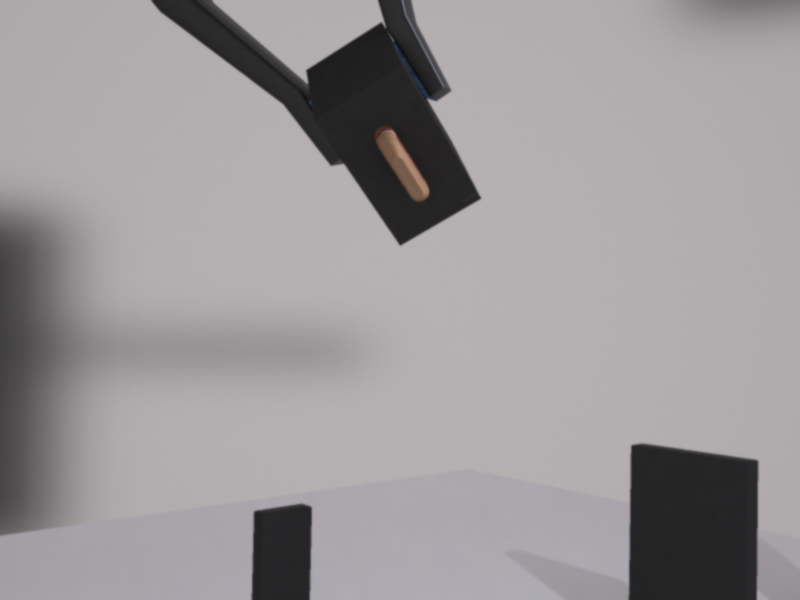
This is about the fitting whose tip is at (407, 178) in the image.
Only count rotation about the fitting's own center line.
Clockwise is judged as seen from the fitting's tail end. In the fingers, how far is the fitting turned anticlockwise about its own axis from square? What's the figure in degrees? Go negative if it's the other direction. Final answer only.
4

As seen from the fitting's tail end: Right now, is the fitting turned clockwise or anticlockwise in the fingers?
Anticlockwise
